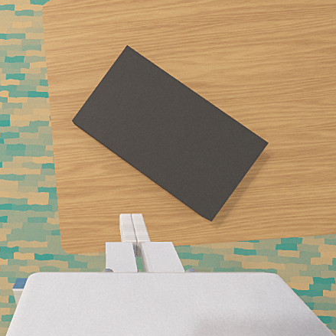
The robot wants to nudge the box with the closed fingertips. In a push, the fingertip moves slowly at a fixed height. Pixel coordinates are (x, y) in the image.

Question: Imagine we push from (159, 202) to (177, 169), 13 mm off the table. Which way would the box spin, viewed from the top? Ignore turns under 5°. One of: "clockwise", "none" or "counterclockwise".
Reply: counterclockwise
